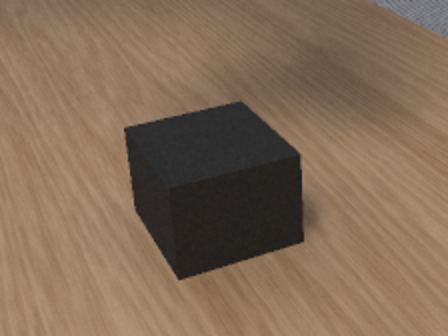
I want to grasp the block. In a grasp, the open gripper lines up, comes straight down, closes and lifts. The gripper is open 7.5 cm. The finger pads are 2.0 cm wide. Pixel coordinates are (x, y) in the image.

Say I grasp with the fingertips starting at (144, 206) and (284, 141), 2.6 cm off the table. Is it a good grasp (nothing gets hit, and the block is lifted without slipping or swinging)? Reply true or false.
true
